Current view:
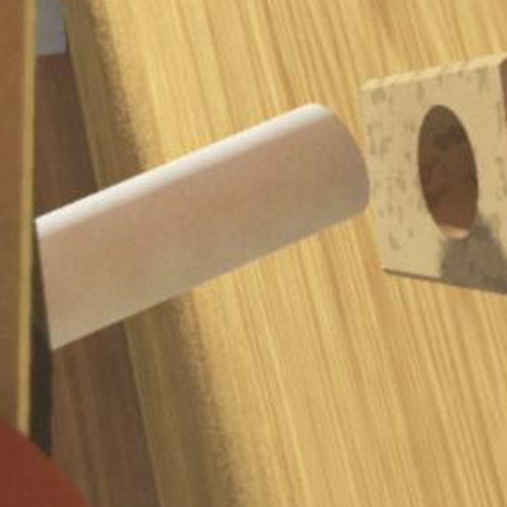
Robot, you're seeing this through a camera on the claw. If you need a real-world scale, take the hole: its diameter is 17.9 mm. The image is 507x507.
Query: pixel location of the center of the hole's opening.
(446,172)

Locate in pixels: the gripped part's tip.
(331,160)

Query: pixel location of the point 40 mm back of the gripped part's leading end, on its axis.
(80,268)

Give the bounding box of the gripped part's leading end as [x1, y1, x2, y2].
[294, 104, 369, 215]

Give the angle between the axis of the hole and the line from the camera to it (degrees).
67°

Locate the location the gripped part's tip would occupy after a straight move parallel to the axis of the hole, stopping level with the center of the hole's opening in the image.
(401,150)

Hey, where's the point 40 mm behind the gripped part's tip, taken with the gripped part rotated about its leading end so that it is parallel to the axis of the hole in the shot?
(51,199)

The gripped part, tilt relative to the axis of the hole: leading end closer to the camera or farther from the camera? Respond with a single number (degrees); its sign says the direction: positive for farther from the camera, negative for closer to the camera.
10

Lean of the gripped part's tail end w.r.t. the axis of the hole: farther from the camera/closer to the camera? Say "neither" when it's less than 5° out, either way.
Closer

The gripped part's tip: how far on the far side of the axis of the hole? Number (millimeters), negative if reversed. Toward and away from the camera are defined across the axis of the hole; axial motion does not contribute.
13.7

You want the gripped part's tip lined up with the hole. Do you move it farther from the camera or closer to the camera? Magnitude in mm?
Closer, 13.7 mm

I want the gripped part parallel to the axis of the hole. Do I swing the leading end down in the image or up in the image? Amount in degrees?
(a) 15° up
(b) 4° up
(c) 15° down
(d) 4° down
c

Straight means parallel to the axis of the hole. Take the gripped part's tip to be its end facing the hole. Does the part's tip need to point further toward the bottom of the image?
Yes
